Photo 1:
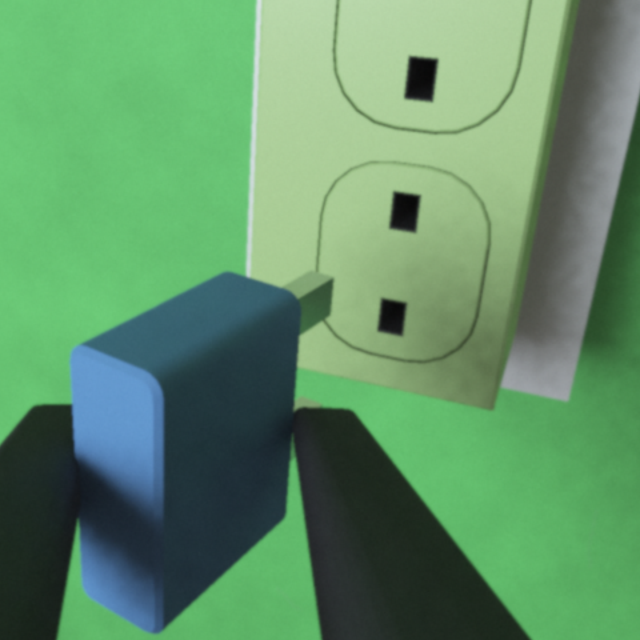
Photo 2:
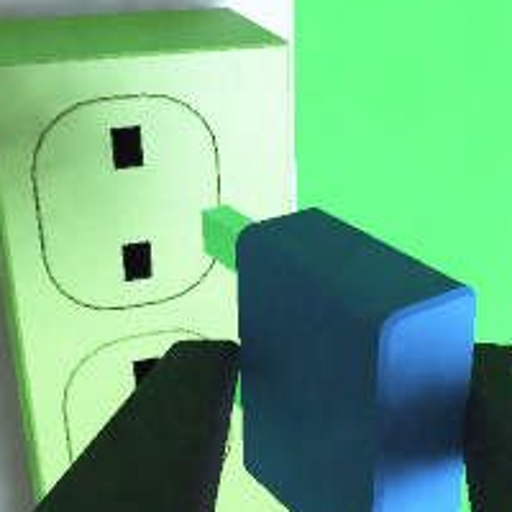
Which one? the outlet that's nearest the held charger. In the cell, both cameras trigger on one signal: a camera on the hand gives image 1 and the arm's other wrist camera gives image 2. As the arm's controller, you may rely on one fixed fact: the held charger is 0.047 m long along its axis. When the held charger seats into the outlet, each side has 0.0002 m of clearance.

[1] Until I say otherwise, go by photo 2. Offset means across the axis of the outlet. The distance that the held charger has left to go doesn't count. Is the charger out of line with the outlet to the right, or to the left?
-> right
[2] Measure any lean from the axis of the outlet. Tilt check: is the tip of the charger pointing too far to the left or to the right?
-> left
